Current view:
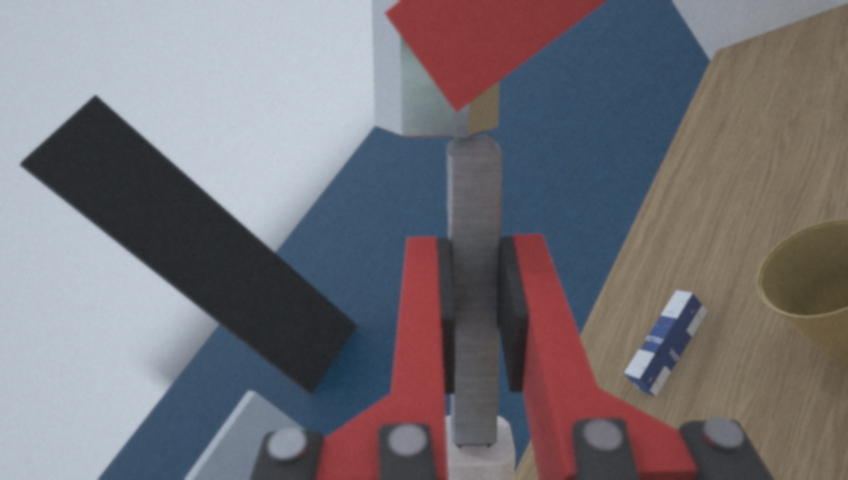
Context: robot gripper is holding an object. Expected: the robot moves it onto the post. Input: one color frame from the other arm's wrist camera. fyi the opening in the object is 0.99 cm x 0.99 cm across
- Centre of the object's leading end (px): (436,127)
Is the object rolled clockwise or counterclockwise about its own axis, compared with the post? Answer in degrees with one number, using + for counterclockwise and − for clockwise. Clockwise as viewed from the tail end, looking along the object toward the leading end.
-3
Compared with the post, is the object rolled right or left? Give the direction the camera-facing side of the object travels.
Left
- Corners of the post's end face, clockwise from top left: (451,133), (492,132), (497,142), (453,143)
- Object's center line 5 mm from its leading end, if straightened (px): (435,100)
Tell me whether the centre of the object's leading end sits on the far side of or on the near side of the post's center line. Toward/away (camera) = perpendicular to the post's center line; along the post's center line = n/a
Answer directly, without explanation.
Far side
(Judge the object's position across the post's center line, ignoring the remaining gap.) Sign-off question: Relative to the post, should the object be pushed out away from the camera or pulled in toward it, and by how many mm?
In toward the camera, 4.0 mm
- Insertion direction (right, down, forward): [0.03, 0.93, 0.37]
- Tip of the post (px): (473,137)
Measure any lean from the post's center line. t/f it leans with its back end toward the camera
false
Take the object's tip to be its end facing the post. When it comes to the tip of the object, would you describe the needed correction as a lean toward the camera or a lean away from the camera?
Away
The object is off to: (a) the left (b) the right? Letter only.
a
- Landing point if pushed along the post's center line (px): (436,133)
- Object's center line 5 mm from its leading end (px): (436,100)
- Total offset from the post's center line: 8.0 mm
